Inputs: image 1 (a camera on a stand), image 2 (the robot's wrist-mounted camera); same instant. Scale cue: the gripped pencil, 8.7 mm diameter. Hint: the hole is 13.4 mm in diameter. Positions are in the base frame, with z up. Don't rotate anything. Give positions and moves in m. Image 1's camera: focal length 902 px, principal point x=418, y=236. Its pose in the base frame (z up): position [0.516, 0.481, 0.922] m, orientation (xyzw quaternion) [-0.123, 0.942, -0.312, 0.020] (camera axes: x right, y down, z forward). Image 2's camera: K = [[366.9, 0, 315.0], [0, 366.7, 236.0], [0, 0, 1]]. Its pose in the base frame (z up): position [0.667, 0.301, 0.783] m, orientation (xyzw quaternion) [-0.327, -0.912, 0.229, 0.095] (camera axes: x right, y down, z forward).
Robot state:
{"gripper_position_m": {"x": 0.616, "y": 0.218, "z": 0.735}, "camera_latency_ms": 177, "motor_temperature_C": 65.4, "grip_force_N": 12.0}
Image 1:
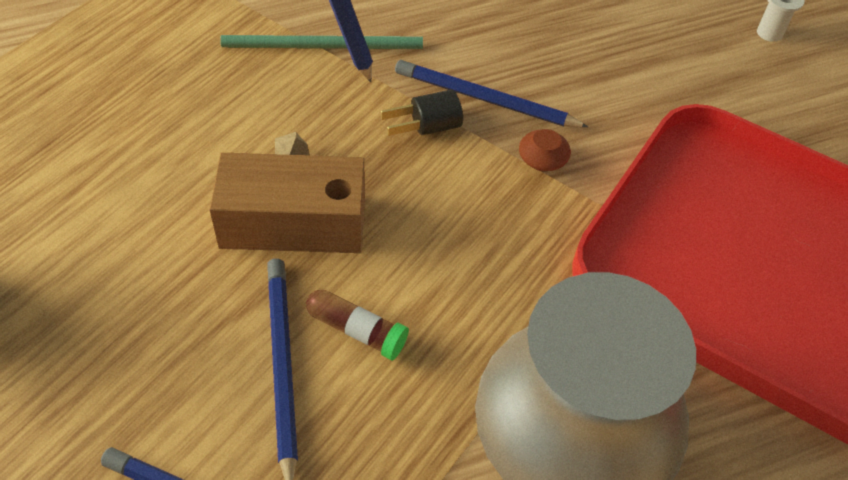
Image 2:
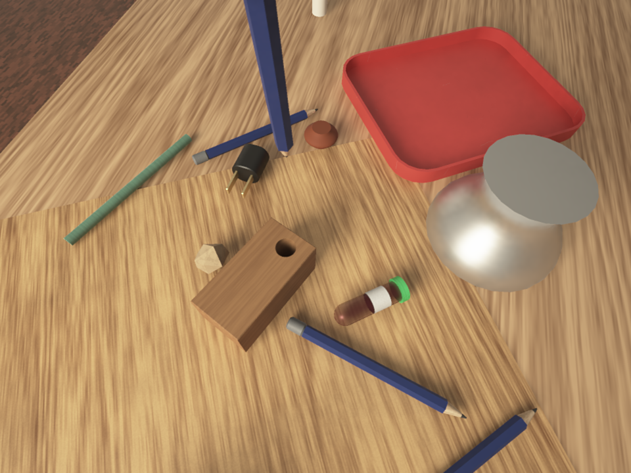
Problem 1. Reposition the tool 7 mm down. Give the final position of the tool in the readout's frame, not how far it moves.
{"x": 0.616, "y": 0.218, "z": 0.728}
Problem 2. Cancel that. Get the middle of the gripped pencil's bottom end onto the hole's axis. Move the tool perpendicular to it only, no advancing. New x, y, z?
{"x": 0.630, "y": 0.230, "z": 0.735}
